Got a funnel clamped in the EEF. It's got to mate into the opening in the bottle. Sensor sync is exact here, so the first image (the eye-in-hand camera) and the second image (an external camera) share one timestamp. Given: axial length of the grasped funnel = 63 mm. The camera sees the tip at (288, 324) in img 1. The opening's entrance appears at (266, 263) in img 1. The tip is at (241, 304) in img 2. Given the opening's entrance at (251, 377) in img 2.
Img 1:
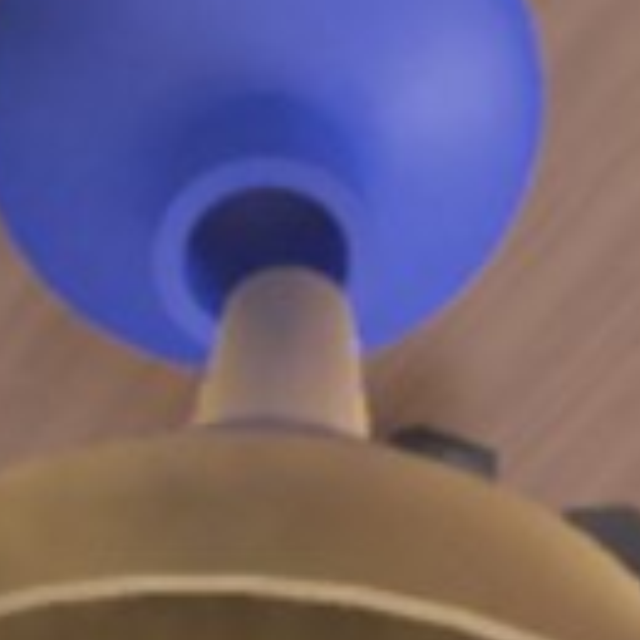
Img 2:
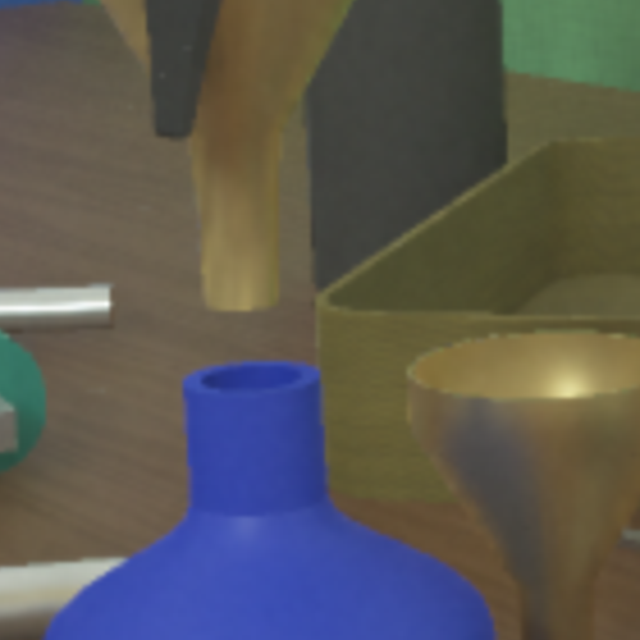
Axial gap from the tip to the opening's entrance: 11.9 mm
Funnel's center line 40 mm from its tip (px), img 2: (231, 42)
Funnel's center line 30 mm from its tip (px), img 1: (271, 534)
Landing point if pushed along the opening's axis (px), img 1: (283, 265)
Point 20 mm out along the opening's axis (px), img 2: (243, 250)
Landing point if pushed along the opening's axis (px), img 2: (246, 380)
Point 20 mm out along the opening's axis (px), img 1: (272, 368)
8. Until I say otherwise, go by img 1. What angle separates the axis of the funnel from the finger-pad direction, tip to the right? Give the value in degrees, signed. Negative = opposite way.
+4
